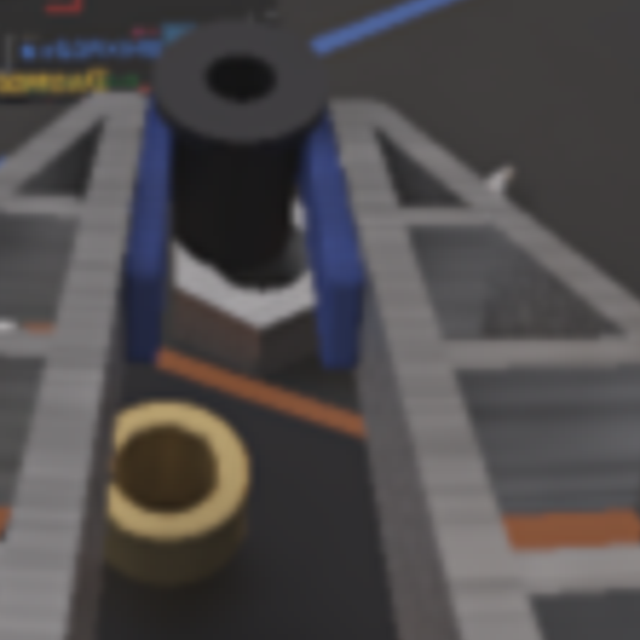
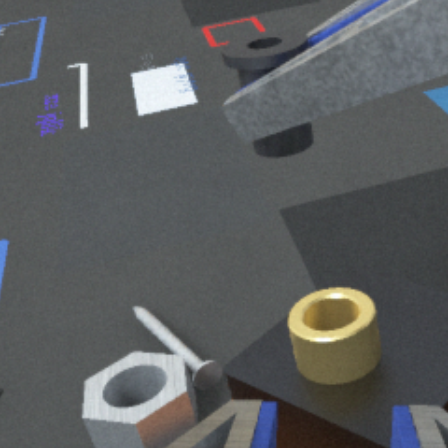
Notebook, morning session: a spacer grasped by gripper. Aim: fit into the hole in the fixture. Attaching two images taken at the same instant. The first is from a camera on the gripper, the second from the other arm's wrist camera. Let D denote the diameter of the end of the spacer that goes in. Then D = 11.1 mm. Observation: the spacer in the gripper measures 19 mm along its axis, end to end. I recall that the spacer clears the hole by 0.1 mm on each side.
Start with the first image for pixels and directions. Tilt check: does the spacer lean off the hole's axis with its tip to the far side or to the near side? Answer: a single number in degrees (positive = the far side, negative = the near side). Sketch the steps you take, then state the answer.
Tip at (233, 226)
10 mm back along its center line: (236, 151)
If it were straight, that would be at (236, 151)
The difference has a component of 0.0 px to the far side
At about 8.11 px/mm, that's 0.0 / 8.11 = 0.0 mm
Its top leans asin(0.0 / 10) = 0° that way
Answer: 0
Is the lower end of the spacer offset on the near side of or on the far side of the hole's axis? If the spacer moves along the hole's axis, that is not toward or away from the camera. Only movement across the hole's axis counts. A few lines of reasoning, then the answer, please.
The first image: tip at (233, 226), hole at (166, 466)
The second image: tip at (284, 144), hole at (331, 312)
Let g be the gap along the axis, d the offset away from the first image's camera, and s the offset to the right in the first image
s ≈ 6.0 mm
In the first image it looks 22.3 mm out along the axis: 0.53 g + 0.85 d - 0.03 s = 22.3
In the second image it looks 31.7 mm out along the axis: 0.82 g + 0.23 d + 0.53 s = 31.7
Solving: g = 33.2 mm, d = 5.8 mm
Answer: Far side
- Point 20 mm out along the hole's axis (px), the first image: (165, 358)
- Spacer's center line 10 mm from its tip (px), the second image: (274, 92)
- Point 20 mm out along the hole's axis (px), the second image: (314, 224)
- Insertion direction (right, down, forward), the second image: [0.12, 0.84, 0.53]
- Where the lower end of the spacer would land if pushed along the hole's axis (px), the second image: (313, 293)
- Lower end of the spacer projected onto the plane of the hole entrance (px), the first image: (223, 425)
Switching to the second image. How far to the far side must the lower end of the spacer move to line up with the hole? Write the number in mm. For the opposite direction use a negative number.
-7.8
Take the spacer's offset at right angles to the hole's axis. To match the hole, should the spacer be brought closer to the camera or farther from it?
Closer
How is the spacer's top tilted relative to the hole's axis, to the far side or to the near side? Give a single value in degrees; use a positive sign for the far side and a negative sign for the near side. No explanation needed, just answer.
0
